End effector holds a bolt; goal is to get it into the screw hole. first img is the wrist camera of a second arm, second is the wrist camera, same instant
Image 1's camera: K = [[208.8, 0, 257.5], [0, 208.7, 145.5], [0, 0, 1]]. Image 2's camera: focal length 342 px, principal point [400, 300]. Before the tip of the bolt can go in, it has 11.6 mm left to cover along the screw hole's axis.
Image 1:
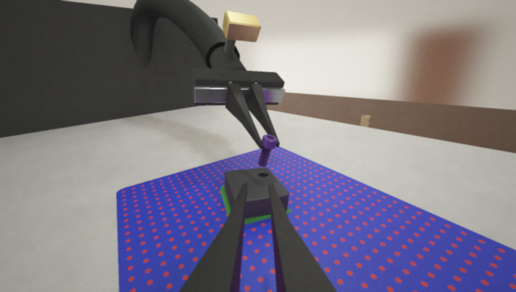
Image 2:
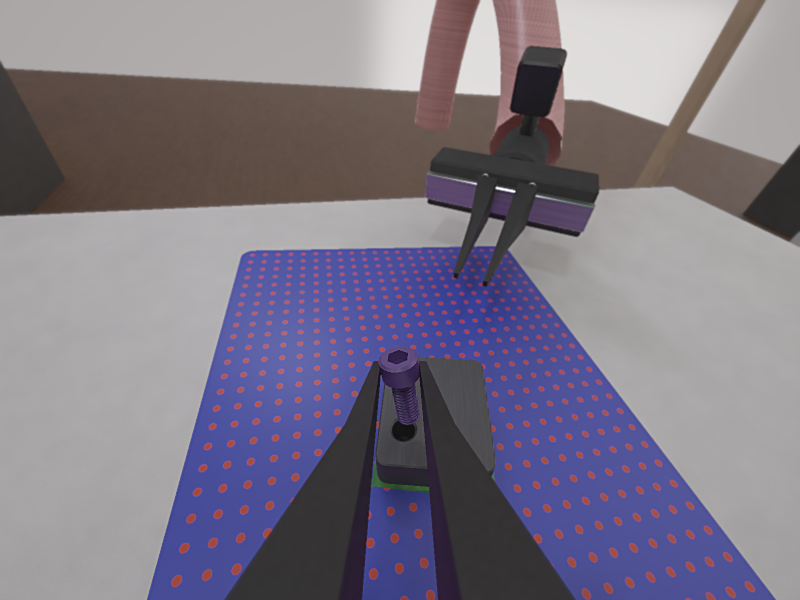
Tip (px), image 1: [261, 164]
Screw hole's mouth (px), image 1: [263, 174]
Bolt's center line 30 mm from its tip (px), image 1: [269, 139]
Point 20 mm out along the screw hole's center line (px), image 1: [264, 157]
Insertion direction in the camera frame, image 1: [-0.05, 0.94, 0.33]
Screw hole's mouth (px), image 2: [403, 429]
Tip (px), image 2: [408, 416]
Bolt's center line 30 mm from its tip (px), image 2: [398, 362]
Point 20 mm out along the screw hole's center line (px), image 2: [403, 404]
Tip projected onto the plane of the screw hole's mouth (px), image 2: [408, 430]
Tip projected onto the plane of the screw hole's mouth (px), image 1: [261, 174]

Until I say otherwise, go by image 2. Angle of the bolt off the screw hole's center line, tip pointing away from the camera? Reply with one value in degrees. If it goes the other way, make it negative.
-11

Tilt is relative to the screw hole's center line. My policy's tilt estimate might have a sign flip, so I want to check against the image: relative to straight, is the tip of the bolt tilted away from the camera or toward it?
The tip is tilted toward the camera.

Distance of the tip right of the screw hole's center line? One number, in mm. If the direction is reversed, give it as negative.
2.1

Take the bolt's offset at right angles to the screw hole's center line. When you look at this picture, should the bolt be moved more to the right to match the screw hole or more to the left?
left

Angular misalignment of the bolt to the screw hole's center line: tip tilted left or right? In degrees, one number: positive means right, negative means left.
8
